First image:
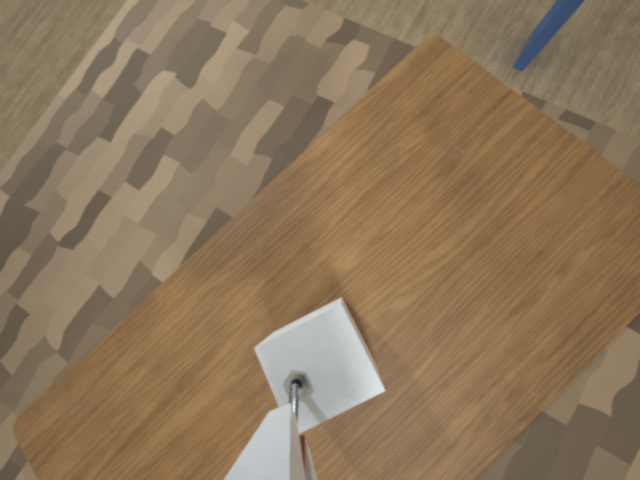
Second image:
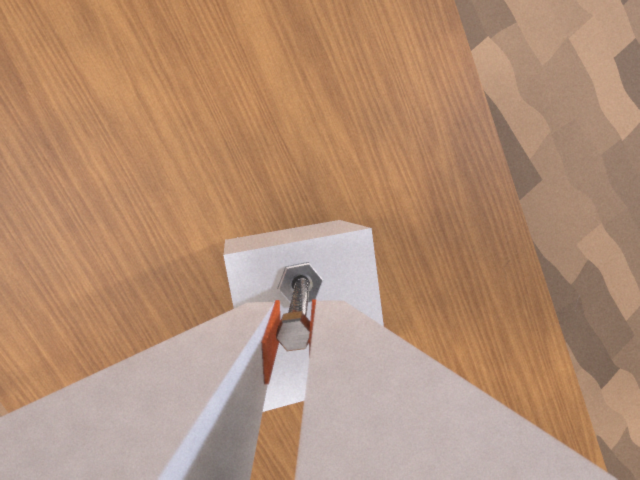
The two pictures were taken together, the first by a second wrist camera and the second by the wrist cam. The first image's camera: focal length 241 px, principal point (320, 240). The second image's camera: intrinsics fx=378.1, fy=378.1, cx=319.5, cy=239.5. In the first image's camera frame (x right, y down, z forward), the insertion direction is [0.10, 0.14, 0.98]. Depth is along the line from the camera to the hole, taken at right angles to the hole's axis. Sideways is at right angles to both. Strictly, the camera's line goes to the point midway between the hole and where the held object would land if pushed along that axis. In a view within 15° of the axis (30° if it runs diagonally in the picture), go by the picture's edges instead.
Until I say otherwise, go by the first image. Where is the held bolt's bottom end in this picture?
(294, 387)
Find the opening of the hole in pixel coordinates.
(296, 385)
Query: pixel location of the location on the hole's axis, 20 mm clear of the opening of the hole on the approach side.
(287, 405)
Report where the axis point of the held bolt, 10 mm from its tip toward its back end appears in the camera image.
(293, 401)
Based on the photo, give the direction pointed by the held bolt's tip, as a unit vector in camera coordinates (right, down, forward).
[-0.05, -0.06, 1.00]
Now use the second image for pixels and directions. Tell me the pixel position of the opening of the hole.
(301, 284)
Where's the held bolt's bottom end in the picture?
(302, 285)
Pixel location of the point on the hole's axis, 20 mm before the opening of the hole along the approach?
(314, 301)
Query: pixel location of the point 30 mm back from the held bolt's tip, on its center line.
(295, 324)
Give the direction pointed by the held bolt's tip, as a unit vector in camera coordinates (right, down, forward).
[0.01, -0.20, 0.98]
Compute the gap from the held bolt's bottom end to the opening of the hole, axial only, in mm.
2.2 mm
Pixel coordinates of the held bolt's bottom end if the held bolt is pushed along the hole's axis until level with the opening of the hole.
(301, 283)
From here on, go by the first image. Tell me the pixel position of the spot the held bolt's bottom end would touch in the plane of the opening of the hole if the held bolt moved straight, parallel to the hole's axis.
(295, 385)
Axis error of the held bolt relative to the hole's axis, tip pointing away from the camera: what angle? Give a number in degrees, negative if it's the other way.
-7
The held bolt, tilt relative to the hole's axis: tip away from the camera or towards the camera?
Towards
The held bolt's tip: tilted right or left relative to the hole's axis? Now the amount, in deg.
Left, 13 deg
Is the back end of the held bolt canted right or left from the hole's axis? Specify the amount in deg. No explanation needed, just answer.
Right, 13 deg
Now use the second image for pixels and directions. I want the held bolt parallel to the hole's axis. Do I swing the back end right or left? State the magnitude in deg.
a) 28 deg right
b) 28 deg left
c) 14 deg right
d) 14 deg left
c
